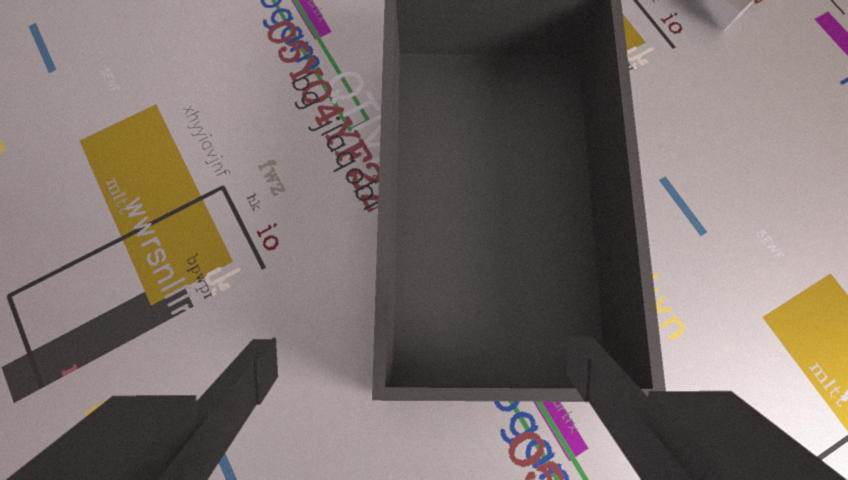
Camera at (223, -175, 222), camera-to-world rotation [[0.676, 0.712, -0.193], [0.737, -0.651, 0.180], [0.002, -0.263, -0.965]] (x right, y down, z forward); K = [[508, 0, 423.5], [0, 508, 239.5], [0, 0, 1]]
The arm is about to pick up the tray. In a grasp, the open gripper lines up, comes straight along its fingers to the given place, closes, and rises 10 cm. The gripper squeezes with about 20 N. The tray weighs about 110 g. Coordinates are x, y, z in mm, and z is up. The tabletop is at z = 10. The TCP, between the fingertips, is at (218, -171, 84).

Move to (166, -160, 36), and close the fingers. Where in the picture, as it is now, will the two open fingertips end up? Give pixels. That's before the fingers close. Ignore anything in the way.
(250, 238) and (453, 236)

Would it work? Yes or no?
Yes

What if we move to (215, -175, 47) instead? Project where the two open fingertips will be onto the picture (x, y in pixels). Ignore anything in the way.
(292, 360) and (522, 358)

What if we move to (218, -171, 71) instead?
(289, 358) and (555, 356)

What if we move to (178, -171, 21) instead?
(257, 286) and (449, 285)

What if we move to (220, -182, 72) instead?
(262, 390) and (534, 388)
